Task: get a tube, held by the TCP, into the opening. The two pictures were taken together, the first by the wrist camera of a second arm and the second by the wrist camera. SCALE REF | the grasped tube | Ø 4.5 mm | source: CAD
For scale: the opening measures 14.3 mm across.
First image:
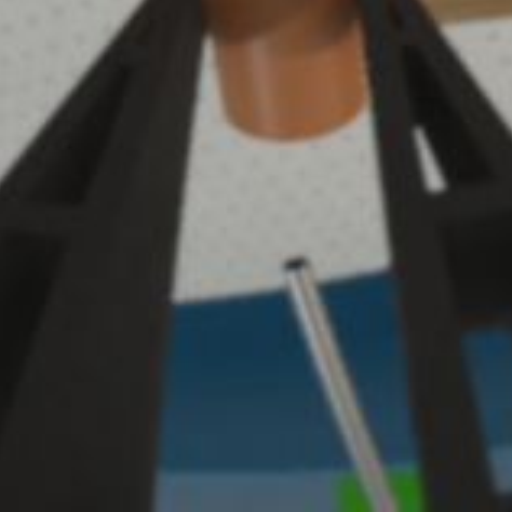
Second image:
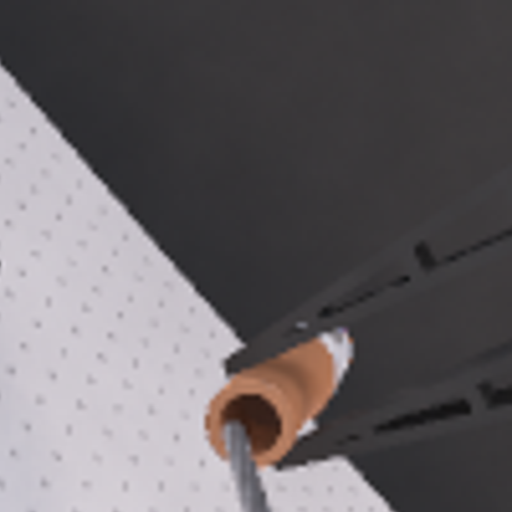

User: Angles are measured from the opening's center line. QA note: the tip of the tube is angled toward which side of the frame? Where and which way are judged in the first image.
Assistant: Left
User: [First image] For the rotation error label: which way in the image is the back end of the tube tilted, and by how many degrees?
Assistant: Right, 6°
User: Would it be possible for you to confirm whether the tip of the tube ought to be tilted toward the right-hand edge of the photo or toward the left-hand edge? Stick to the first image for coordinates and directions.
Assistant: It ought to be tilted toward the right-hand edge.
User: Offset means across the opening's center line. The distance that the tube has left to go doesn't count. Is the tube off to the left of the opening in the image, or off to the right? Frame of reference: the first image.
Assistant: It's off to the left.
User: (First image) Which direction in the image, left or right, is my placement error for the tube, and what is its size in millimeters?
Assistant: Left, 3.9 mm
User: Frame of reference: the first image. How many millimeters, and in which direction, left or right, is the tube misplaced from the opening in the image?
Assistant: 3.9 mm, left
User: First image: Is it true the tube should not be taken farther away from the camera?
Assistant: No
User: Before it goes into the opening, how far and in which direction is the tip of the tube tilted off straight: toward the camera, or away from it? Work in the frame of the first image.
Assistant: 13° away from the camera
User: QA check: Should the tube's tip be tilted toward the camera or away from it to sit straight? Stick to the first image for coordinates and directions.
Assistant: The tip should be tilted 13° toward the camera.
